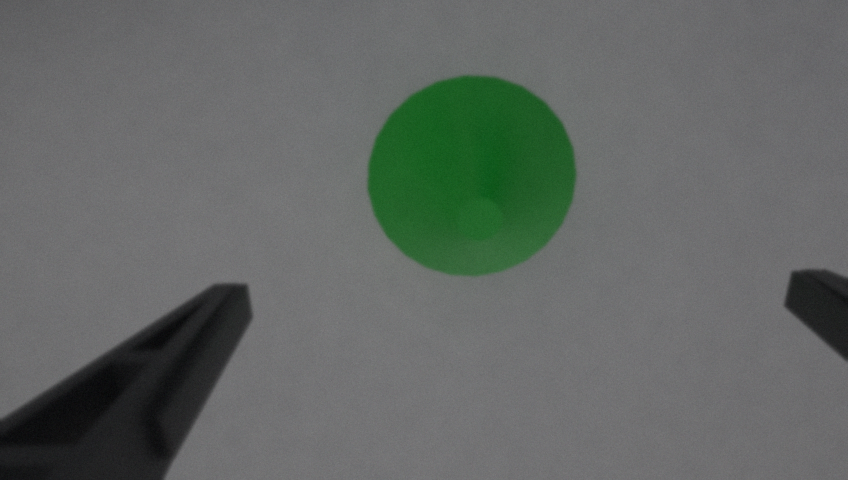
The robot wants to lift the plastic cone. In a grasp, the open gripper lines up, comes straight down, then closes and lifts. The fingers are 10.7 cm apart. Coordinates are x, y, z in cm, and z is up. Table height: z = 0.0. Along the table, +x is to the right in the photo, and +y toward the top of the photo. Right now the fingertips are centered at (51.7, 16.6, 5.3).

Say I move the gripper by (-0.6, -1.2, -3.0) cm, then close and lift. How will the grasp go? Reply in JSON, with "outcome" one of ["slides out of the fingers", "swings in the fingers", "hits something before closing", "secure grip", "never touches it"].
{"outcome": "never touches it"}

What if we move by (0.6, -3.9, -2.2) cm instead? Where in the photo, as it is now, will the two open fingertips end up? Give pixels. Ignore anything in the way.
(313, 391) and (726, 383)

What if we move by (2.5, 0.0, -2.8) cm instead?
(385, 247) and (826, 235)

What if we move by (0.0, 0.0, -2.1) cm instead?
(276, 258) and (736, 247)
